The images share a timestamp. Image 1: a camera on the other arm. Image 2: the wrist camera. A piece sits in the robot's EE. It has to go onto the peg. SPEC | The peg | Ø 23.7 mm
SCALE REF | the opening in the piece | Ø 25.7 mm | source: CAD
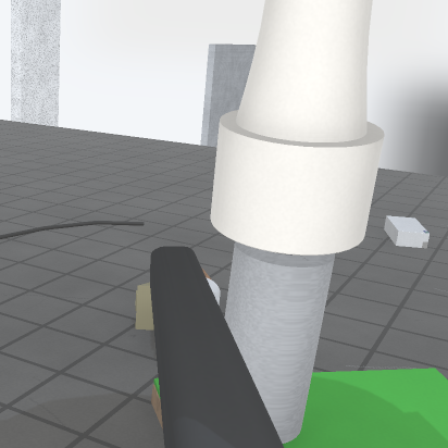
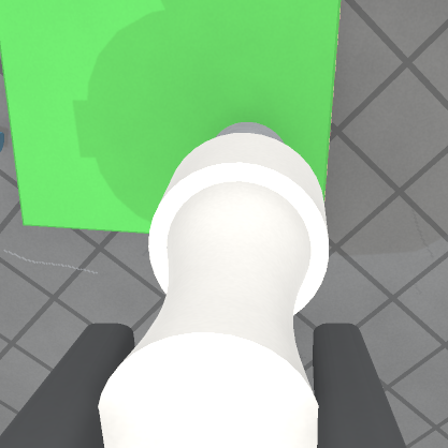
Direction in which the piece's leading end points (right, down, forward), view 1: [-0.03, 0.91, 0.42]
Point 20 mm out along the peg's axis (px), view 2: (219, 268)
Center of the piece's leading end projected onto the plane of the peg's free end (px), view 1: (281, 251)
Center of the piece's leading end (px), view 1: (285, 224)
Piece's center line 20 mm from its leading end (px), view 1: (298, 138)

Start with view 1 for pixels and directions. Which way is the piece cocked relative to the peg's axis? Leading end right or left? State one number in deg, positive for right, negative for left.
1
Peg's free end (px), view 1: (285, 240)
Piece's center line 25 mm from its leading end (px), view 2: (238, 255)
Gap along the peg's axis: 6.7 mm
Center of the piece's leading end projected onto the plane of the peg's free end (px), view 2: (248, 201)
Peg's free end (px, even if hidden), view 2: (229, 231)
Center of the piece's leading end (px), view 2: (245, 211)
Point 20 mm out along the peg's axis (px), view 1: (298, 158)

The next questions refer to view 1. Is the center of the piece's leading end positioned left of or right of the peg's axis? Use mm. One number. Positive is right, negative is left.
-0.5

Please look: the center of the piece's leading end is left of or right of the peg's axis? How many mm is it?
0.5 mm left

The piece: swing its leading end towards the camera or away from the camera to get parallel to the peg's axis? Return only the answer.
Towards

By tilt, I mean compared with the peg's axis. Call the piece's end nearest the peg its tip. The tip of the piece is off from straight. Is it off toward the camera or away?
away
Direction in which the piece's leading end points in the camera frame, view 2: [0.00, -0.48, 0.88]

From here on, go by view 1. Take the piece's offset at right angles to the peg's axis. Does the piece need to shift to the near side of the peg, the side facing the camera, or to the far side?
far

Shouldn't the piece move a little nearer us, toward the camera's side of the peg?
No
